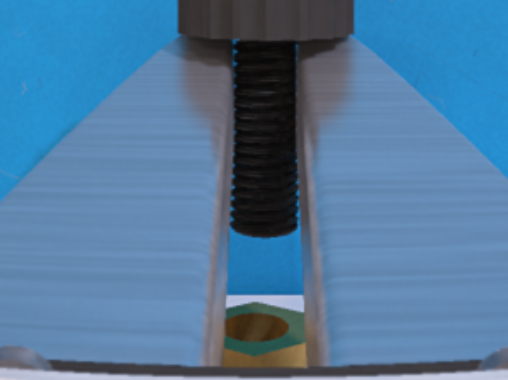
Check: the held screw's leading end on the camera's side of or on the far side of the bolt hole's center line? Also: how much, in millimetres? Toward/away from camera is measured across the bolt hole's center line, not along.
camera's side, 2.4 mm
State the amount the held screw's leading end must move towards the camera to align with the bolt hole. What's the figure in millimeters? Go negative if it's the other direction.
-2.4
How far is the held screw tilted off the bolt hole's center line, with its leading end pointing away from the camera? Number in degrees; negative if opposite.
0
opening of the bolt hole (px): x=254, y=327
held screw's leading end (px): x=264, y=227
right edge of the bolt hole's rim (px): x=289, y=326
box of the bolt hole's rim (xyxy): [220, 313, 288, 341]
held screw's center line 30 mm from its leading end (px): x=266, y=17
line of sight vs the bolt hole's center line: 65°
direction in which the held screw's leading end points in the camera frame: [-0.01, 0.99, 0.16]
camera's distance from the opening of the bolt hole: 12.5 cm
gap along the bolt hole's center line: 17.0 mm
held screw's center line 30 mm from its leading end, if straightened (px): x=264, y=17
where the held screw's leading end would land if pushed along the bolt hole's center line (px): x=264, y=333
